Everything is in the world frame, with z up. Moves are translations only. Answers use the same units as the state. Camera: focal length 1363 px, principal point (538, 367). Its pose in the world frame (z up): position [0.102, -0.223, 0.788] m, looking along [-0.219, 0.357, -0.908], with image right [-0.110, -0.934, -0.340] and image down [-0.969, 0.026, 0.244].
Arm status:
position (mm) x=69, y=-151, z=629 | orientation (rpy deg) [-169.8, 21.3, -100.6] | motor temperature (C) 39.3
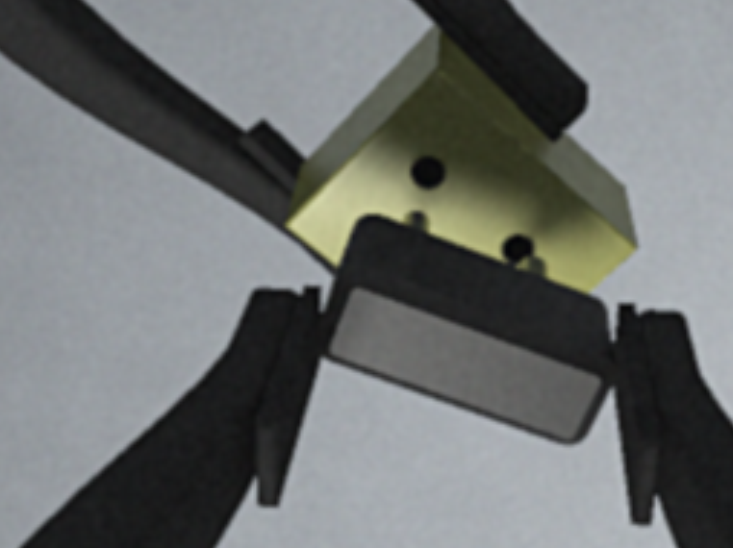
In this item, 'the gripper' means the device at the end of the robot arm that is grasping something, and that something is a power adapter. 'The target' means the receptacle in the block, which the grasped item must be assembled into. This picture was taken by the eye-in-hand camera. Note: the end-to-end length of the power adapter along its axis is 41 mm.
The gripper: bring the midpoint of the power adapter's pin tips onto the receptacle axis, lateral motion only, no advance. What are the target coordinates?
x=71, y=-151, z=630

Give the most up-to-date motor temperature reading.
39.3 C
